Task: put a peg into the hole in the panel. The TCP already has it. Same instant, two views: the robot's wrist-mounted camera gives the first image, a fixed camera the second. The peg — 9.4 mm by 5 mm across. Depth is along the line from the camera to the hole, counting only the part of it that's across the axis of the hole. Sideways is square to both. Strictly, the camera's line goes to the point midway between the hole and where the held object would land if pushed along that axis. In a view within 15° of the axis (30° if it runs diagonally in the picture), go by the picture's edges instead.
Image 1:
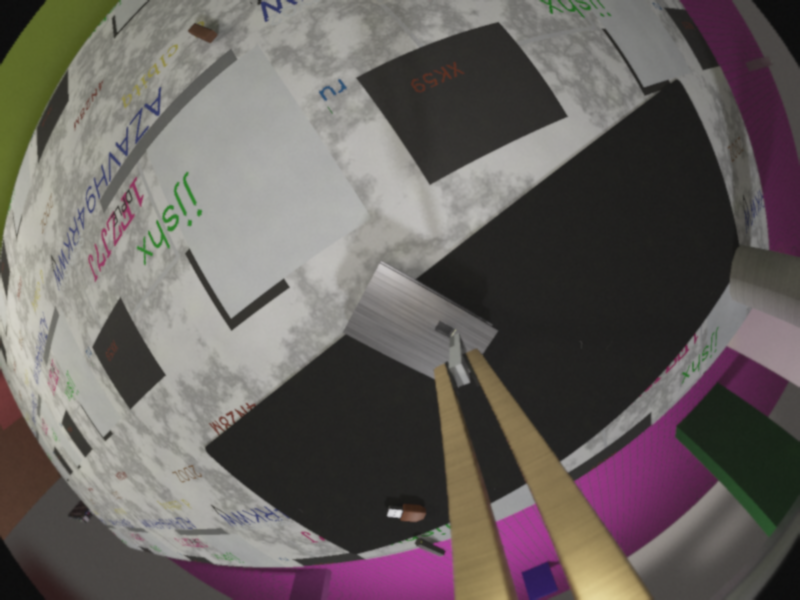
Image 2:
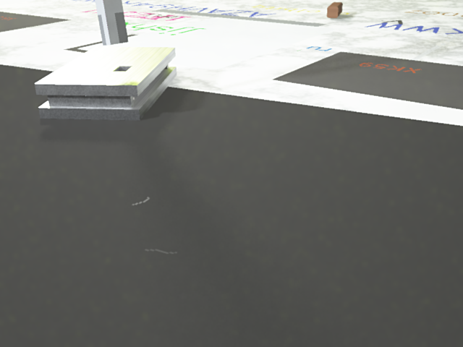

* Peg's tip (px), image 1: (458, 343)
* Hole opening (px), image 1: (445, 329)
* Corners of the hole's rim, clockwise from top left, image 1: (439, 321), (455, 329), (450, 338), (434, 329)
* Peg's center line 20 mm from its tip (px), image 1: (459, 363)
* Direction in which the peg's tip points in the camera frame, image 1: [0.16, -0.29, 0.94]
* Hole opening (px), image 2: (122, 68)
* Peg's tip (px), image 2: (115, 43)
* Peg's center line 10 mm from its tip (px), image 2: (111, 18)
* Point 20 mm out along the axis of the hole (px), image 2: (117, 20)
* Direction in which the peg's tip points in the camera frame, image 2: [0.12, 0.95, 0.28]
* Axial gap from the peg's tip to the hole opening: 11.5 mm
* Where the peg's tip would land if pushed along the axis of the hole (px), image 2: (118, 71)
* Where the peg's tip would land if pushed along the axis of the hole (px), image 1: (453, 334)
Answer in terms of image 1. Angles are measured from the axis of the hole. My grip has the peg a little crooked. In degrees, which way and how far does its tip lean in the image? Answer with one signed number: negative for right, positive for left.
-9.3°
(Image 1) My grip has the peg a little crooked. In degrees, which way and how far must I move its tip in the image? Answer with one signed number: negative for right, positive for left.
9.3°
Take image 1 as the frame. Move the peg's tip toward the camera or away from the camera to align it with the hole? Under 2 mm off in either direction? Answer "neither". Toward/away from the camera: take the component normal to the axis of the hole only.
Toward
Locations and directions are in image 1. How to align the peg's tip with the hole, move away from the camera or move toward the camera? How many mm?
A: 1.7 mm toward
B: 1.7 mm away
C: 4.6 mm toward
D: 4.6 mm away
C
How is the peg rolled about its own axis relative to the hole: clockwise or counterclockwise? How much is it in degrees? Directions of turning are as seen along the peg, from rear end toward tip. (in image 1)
33.3 deg clockwise
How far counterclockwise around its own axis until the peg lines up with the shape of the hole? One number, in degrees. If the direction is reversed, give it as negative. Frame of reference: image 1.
33.3
